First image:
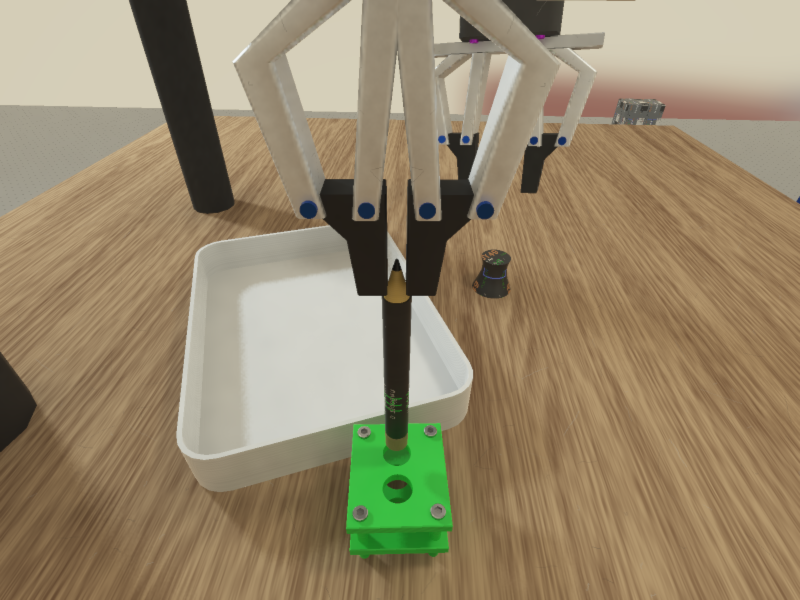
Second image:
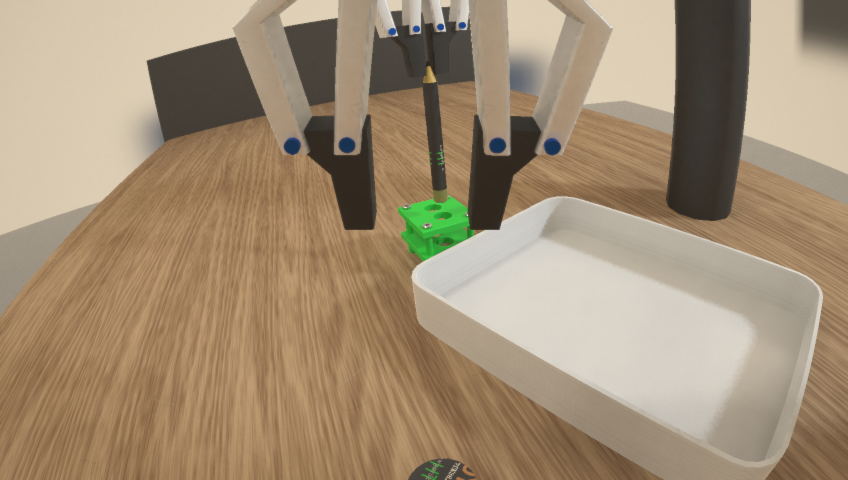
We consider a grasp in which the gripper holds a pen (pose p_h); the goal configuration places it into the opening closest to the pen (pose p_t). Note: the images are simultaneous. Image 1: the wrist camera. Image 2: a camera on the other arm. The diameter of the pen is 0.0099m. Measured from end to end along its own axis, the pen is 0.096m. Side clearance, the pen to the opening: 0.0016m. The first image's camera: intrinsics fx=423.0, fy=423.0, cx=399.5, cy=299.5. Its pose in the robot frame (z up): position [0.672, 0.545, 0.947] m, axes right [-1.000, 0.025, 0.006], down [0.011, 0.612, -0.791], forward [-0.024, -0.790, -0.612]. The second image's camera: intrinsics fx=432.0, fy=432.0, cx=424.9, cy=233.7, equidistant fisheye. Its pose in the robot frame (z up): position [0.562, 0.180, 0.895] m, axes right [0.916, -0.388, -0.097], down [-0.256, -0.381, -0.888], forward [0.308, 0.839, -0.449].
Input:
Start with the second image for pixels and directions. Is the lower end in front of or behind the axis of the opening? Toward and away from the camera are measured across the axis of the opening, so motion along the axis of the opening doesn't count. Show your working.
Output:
The second image: lower end at [440, 200], opening at [442, 215]
The first image: lower end at [396, 442], opening at [396, 452]
Let g be the gap along the axis, d the offset away from the second image's camera, and s the offset to the right in the second image
s ≈ -0.4 mm
In the second image it looks 10.3 mm out along the axis: 0.91 g + 0.41 d = 10.3
In the first image it looks 4.4 mm out along the axis: 0.54 g - 0.78 d + 0.31 s = 4.4
Solving: g = 10.6 mm, d = 1.6 mm
=> behind
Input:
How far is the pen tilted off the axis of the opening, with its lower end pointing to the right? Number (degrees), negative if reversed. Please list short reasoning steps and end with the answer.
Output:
Lower end at [440, 200]
50 mm back along its center line: [434, 130]
If it were straight, that would be at [434, 130]
The difference has a component of 0.0 px to the left
At about 1.54 px/mm, that's 0.0 / 1.54 = 0.0 mm
Its tail end leans asin(0.0 / 50) = 0° that way
=> 0
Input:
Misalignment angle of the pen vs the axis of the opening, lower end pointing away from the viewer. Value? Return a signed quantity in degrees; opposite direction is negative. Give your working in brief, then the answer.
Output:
If it were straight, the pen would be seen about 68° from end-on
It's seen about 68° from end-on
Its tail end leans 68 - 68 = 0°
=> 0
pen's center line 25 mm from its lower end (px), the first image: [396, 406]
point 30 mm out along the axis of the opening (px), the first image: [397, 412]
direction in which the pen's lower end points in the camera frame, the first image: [-0.01, 0.79, 0.61]
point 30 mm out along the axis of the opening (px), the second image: [439, 175]
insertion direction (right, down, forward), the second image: [0.10, 0.89, 0.45]
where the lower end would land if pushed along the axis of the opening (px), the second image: [442, 214]
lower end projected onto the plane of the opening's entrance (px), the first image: [396, 455]
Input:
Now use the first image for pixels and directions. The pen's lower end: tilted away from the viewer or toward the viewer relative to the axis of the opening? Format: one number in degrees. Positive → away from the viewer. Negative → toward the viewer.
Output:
0
